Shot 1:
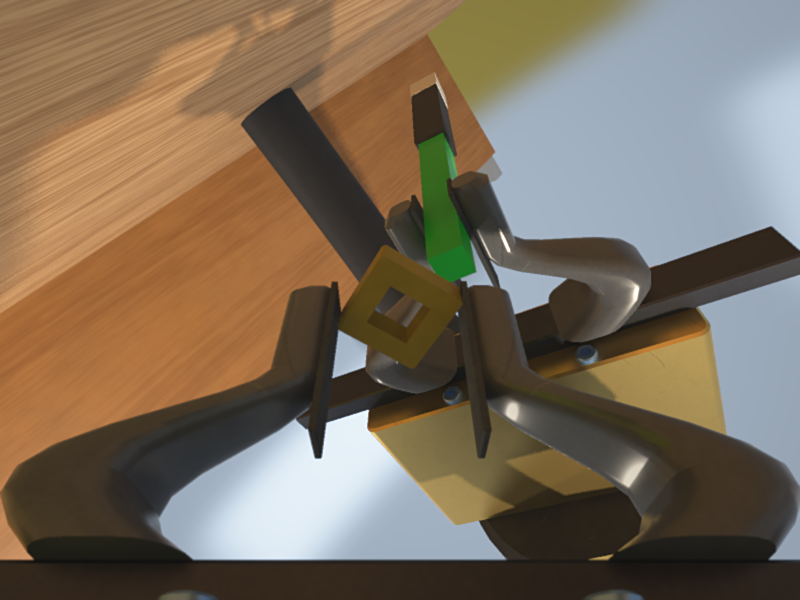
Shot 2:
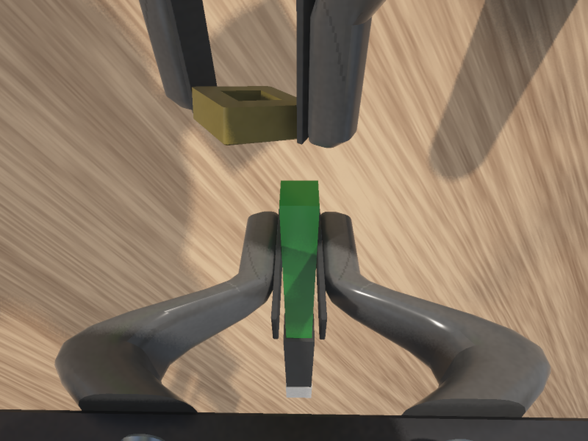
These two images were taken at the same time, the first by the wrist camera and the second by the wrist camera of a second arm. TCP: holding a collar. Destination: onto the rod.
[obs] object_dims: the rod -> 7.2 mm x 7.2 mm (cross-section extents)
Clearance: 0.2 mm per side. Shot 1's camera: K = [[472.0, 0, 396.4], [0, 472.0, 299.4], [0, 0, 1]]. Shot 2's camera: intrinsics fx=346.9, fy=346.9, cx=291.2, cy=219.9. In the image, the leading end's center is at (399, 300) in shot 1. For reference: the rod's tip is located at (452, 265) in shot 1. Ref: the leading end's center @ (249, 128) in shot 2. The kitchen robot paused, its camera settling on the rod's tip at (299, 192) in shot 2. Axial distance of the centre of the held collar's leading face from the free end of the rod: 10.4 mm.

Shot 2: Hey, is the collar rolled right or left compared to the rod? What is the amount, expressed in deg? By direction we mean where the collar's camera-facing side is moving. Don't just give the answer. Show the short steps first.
Across its leading end, its midline runs from (206, 131) to (287, 126)
Matched to the rod, that would run from (205, 124) to (293, 132)
So it's rolled about 31° right
Final answer: right, 31°

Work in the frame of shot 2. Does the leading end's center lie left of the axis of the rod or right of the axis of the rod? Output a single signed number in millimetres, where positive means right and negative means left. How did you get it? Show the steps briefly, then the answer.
Leading end at (249, 128), rod at (299, 192)
Gap along the axis ≈ 10.4 mm
Pushed straight on, it lands at (254, 175)
Its miss has a component of 43.5 px left
Scale that way ≈ 5.25 px/mm
Offset = 43.5 / 5.25 = 8.3 mm
Final answer: -8.3

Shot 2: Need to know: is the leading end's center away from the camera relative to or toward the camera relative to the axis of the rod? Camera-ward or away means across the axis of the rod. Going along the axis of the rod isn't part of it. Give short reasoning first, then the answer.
Shot 2: leading end at (249, 128), rod at (299, 192)
Shot 1: leading end at (399, 300), rod at (452, 265)
Let g be the gap along the axis, d the offset away from shot 2's camera, and s the offset to the right in shot 2
s ≈ -8.3 mm
In shot 2 it looks 11.1 mm out along the axis: 0.76 g + 0.65 d + 0.06 s = 11.1
In shot 1 it looks 4.7 mm out along the axis: 0.62 g - 0.73 d - 0.29 s = 4.7
Solving: g = 10.4 mm, d = 5.7 mm
Final answer: away

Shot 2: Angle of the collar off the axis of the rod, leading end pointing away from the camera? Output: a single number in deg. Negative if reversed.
-15

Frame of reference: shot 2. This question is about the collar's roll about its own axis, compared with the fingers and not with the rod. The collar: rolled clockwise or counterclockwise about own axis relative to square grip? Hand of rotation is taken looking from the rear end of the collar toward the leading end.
clockwise

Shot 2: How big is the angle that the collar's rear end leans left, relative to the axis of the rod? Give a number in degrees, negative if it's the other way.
-7
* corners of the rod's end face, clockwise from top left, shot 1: (426, 259), (462, 245), (476, 272), (442, 285)
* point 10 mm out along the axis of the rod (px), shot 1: (456, 301)
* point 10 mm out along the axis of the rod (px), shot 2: (299, 146)
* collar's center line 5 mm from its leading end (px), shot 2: (250, 99)
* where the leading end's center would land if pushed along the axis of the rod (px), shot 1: (399, 264)

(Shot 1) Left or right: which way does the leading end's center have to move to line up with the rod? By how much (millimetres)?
right, 10.0 mm

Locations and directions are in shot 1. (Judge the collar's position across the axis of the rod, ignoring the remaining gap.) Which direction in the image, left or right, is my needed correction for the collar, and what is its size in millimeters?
Right, 10.0 mm

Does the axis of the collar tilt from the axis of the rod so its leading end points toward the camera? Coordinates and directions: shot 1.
no
